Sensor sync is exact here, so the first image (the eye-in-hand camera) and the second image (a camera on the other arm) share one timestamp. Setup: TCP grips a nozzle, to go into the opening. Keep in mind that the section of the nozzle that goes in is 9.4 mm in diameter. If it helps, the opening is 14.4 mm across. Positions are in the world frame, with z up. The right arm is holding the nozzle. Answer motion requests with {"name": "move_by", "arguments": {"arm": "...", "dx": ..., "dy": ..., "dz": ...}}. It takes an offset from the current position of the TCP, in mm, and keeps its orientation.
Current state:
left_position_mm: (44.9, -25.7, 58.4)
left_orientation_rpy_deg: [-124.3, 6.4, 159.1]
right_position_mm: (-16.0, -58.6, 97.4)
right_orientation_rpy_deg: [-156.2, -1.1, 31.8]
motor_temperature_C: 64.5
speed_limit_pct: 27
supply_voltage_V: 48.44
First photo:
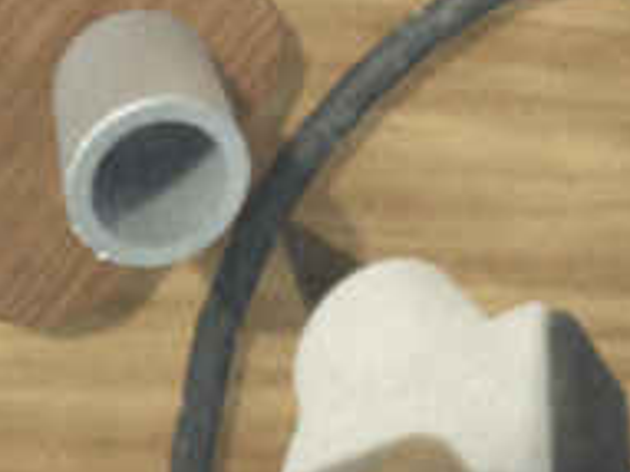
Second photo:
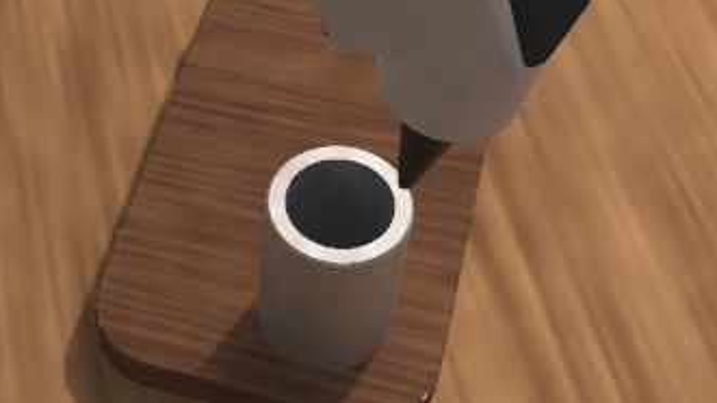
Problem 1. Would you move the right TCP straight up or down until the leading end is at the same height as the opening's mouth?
{"name": "move_by", "arguments": {"arm": "right", "dx": 0.0, "dy": 0.0, "dz": -16.0}}
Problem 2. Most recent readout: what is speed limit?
27%
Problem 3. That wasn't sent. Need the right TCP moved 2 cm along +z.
{"name": "move_by", "arguments": {"arm": "right", "dx": 0.0, "dy": 0.0, "dz": 20.0}}
